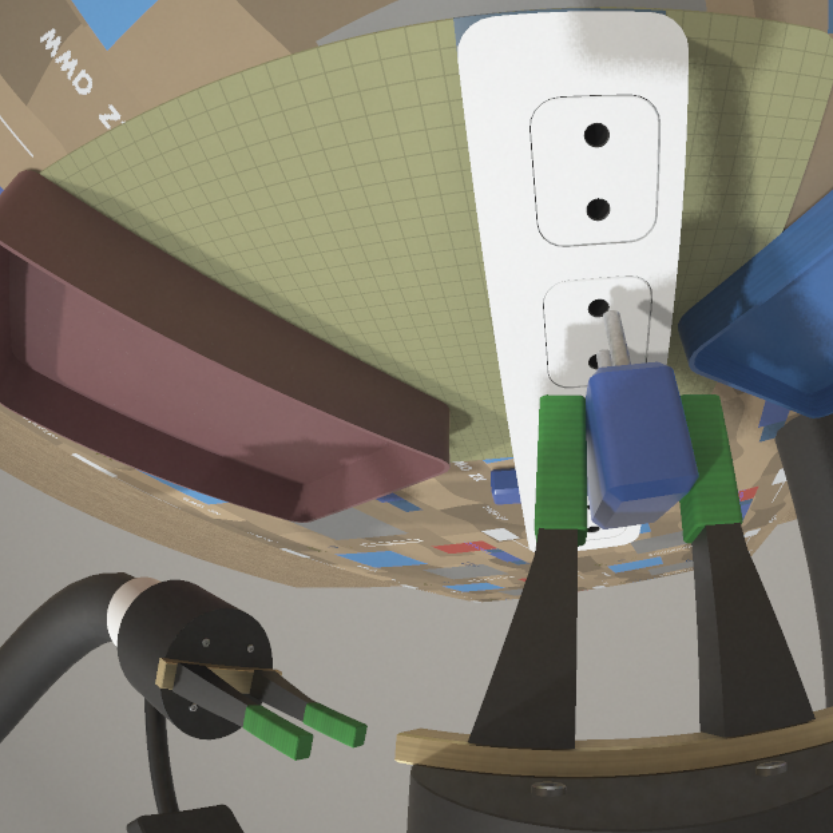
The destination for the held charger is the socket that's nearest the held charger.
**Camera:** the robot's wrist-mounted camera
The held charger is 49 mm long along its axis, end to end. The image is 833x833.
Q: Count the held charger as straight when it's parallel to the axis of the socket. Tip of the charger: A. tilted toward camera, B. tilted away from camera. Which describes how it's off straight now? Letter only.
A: A
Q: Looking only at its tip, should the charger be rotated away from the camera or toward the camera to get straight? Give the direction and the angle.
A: Away from the camera, 21.2°
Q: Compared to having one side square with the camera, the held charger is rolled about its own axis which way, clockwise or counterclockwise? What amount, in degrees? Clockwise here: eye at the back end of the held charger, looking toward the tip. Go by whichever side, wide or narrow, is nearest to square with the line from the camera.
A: Clockwise, 12.6°
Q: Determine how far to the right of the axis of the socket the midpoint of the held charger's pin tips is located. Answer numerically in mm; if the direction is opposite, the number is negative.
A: +2.4
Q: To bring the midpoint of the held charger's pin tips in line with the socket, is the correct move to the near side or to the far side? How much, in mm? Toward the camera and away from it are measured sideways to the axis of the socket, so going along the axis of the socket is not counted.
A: Far side, 5.7 mm
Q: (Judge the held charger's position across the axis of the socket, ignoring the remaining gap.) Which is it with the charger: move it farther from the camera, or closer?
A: Move it farther from the camera, 5.7 mm.
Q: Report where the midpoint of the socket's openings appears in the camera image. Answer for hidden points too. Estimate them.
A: [598, 336]
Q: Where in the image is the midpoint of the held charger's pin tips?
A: [606, 334]
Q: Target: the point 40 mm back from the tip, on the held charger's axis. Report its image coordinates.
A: [634, 478]
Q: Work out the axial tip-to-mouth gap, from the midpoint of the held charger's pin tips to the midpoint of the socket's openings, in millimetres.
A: 7.9 mm
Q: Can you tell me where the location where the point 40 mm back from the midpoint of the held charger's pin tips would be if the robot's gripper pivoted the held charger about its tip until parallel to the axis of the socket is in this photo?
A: [641, 446]
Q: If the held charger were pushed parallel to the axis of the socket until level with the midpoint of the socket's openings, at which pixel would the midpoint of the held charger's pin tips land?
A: [601, 318]
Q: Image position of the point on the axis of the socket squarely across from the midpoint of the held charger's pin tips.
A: [603, 352]
